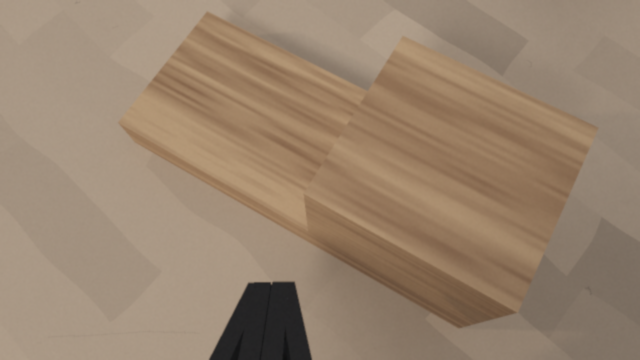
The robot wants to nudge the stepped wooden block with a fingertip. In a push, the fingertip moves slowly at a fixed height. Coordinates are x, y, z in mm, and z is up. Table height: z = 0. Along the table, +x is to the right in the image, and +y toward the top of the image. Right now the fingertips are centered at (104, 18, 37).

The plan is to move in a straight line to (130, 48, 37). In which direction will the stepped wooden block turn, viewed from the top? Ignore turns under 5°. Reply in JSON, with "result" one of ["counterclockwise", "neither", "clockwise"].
{"result": "counterclockwise"}

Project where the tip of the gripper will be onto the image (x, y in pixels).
(390, 177)
